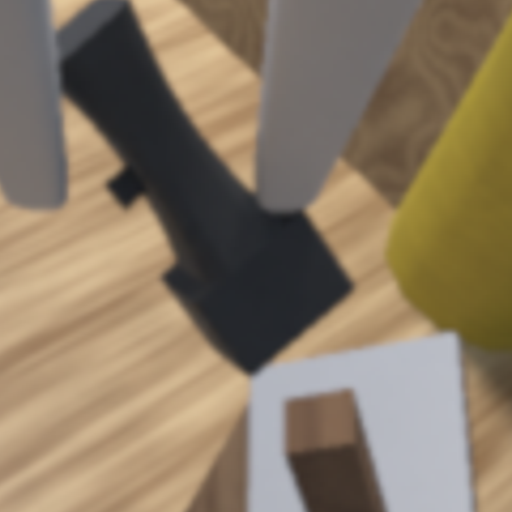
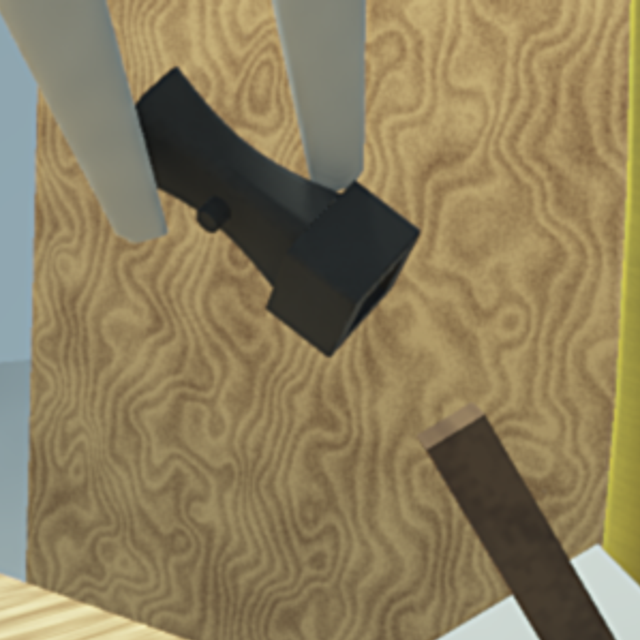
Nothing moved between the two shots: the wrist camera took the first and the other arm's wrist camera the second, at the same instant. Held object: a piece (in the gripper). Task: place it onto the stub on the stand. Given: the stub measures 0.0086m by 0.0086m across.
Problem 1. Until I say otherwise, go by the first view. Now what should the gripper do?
Swing the piece's back end 16.2 degrees to the right and 21.5 degrees toward the viewer, pivoting on its leading end. Roll it 30.7 degrees clockwise, as seen from its back end. Shift the piece 2.2 mm away from the viewer. Then slide it straight on.
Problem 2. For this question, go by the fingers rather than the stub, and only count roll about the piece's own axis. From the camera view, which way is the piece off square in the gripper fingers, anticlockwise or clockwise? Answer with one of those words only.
anticlockwise
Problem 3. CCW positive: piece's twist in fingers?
+18.6°
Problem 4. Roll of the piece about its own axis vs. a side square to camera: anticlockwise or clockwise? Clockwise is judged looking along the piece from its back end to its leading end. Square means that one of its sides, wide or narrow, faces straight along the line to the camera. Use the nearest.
Anticlockwise
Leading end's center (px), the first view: (282, 320)
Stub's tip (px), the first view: (318, 420)
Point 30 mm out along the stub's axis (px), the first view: (259, 234)
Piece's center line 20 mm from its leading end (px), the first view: (174, 168)
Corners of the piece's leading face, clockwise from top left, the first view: (210, 348), (311, 263), (360, 288), (251, 381)
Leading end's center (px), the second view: (375, 296)
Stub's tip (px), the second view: (449, 425)
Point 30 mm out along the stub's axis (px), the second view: (330, 223)
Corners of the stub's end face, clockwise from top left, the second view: (416, 435), (472, 401), (484, 413), (426, 449)
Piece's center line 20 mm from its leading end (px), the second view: (249, 198)
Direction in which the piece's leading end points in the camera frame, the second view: [0.78, 0.62, -0.07]
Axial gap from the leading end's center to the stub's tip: 19.7 mm
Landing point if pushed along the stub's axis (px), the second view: (453, 428)
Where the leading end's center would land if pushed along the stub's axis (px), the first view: (319, 435)
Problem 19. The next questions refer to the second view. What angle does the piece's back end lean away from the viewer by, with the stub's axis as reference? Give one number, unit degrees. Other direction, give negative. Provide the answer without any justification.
+16.5
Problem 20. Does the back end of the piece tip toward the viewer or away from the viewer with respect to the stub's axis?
Away
